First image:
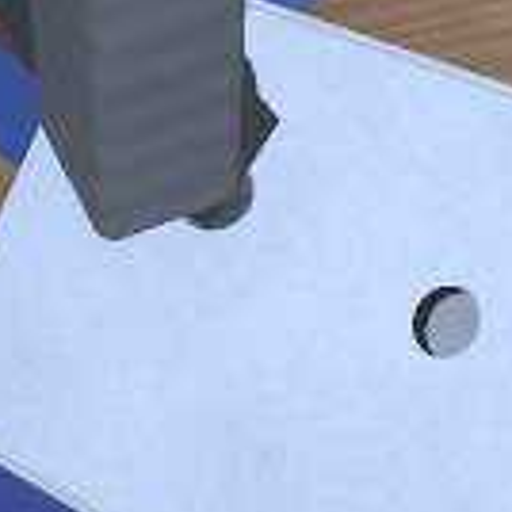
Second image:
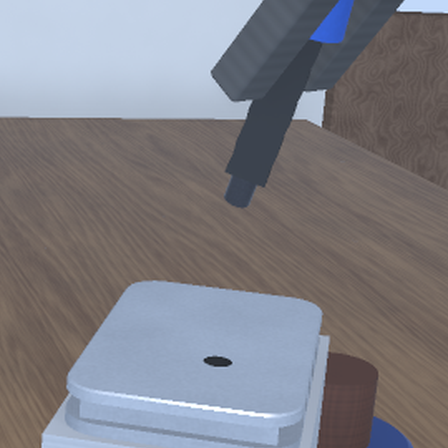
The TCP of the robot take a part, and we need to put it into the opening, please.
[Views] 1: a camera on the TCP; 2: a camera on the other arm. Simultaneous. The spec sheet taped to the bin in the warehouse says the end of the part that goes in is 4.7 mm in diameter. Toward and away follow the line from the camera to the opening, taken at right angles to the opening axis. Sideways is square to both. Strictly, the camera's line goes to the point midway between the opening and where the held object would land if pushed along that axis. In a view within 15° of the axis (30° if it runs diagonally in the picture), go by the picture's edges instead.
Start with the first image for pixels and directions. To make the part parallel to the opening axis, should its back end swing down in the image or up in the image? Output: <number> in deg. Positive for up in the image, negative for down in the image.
-16
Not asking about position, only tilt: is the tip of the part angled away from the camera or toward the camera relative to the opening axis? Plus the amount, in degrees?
Away, 9 degrees
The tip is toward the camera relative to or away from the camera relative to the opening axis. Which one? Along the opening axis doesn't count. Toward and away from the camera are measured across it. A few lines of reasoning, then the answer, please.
The first image: tip at (216, 195), opening at (446, 321)
The second image: tip at (236, 201), opening at (217, 361)
Let g be the gap along the axis, d the offset away from the first image's camera, and s the offset downward in the first image
s ≈ -0.5 mm
In the first image it looks 15.0 mm out along the axis: 0.48 g + 0.88 d = 15.0
In the second image it looks 27.9 mm out along the axis: 0.93 g + 0.36 d + 0.06 s = 27.9
Solving: g = 29.7 mm, d = 0.8 mm
=> Away
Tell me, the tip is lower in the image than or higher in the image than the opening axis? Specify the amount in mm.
Higher, 0.5 mm
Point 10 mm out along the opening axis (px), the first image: (380, 288)
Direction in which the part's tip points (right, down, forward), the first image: [0.30, 0.45, 0.84]
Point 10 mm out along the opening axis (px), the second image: (222, 309)
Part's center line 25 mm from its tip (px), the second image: (287, 72)
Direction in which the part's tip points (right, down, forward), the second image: [-0.30, 0.83, 0.46]
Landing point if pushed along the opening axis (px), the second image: (221, 360)
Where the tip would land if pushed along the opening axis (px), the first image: (439, 309)
